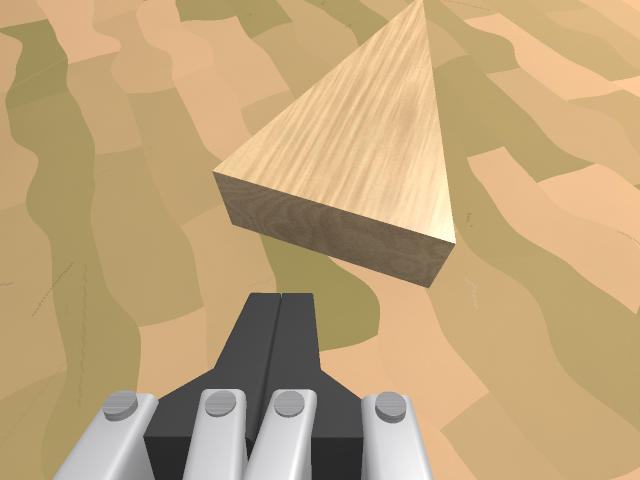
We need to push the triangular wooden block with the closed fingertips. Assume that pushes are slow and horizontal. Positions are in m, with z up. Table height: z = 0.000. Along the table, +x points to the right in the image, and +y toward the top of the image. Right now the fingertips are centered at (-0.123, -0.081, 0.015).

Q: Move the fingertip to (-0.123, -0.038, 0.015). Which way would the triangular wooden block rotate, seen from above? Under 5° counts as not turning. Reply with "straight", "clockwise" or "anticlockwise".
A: clockwise

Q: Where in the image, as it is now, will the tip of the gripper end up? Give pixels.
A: (287, 189)

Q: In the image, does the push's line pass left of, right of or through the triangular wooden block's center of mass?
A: Left of it

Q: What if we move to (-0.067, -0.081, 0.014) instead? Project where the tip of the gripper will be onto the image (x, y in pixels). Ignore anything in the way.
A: (503, 326)

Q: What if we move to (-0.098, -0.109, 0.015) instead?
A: (391, 450)
